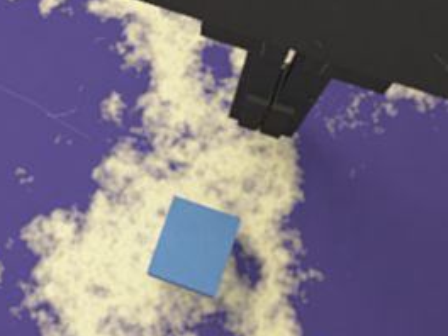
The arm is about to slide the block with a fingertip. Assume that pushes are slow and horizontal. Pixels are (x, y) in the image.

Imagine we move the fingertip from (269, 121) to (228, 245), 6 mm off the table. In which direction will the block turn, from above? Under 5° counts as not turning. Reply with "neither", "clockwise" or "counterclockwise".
clockwise
